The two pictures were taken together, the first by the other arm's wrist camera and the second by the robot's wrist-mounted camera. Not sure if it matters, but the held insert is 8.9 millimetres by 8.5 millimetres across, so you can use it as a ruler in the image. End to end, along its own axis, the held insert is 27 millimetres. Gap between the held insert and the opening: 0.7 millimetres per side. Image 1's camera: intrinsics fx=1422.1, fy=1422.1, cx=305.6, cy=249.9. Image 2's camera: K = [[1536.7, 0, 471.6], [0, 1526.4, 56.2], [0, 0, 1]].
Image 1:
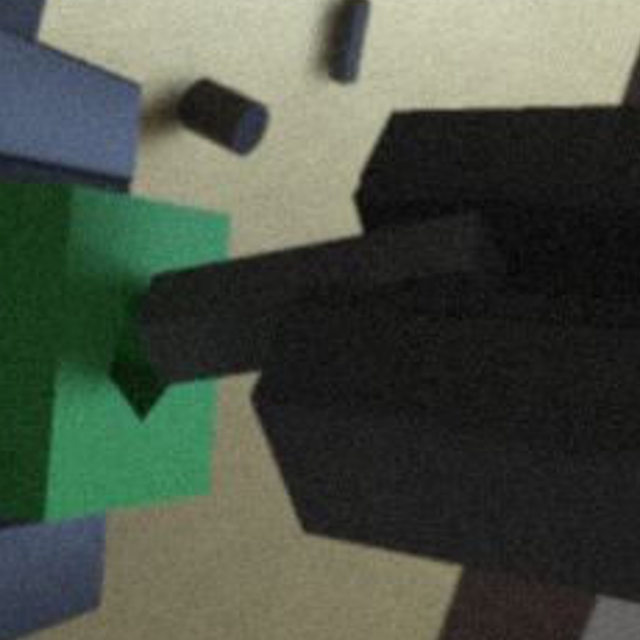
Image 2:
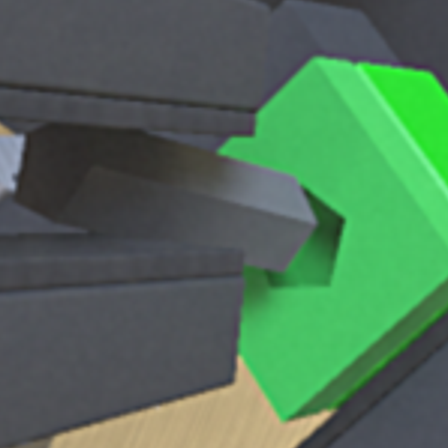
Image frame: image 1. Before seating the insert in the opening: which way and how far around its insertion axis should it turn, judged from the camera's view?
counterclockwise 21°

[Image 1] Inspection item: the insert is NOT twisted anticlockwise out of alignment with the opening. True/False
True

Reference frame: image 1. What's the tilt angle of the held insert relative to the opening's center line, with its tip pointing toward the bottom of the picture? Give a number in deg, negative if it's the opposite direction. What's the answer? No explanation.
+13

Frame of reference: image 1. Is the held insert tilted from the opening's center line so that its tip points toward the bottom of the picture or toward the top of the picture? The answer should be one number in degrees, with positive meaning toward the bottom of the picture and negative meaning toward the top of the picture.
+13

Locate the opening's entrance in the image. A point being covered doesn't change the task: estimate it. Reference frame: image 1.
(147, 353)

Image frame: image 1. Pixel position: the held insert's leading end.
(166, 331)

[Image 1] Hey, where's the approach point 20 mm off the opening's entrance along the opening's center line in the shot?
(378, 376)

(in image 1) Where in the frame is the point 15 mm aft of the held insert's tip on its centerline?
(339, 301)

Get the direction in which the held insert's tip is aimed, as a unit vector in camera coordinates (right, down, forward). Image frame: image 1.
[-0.90, 0.17, 0.40]

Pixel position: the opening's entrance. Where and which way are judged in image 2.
(298, 239)

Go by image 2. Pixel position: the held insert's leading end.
(277, 223)

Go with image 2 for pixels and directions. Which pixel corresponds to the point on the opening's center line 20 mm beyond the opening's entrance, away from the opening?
(162, 247)

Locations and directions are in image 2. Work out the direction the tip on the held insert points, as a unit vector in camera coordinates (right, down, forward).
[0.55, 0.25, 0.80]

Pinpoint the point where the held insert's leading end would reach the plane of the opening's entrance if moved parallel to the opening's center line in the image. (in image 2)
(287, 223)

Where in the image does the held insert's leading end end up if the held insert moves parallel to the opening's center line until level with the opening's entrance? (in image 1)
(149, 329)

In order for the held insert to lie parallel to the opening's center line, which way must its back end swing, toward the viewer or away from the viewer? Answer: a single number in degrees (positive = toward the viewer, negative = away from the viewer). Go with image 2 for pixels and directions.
+7

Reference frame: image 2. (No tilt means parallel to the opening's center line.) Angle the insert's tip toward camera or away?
away
